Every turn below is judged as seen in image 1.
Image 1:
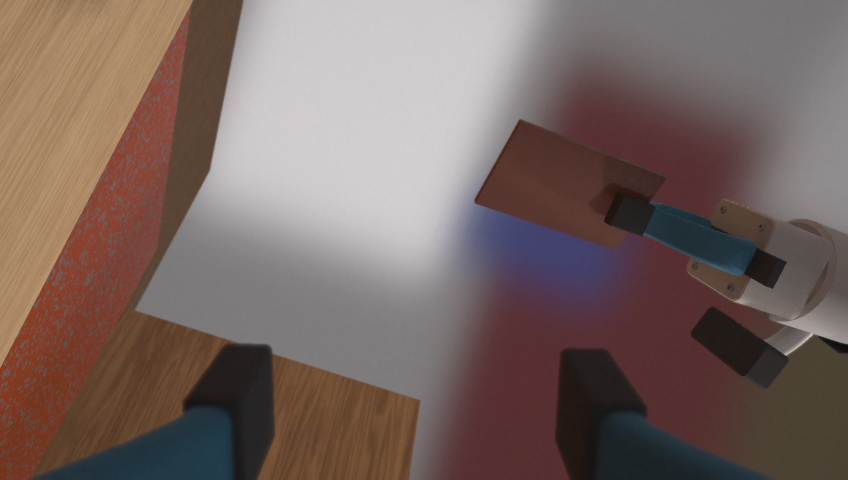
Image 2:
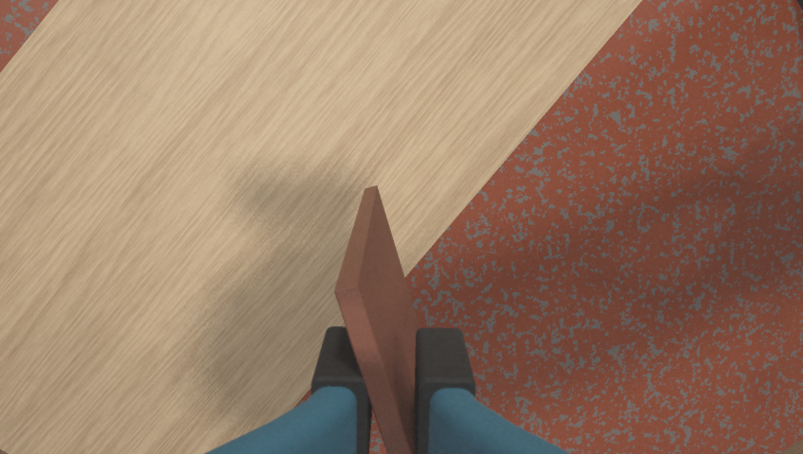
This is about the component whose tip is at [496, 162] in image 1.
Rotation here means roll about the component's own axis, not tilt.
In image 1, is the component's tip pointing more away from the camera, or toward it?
Toward
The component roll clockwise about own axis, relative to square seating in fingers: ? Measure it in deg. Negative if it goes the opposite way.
+17
